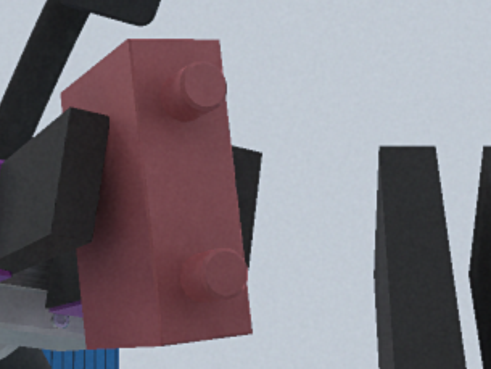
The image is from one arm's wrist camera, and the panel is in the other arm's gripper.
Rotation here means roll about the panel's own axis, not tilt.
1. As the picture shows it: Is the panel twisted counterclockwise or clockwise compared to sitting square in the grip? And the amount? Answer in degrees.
counterclockwise, 15 degrees

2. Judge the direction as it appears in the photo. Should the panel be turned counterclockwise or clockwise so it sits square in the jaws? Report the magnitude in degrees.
clockwise, 15 degrees

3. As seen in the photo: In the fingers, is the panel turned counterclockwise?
yes

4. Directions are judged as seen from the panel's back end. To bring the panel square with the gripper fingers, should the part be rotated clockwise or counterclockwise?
counterclockwise

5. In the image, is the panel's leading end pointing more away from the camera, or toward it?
toward
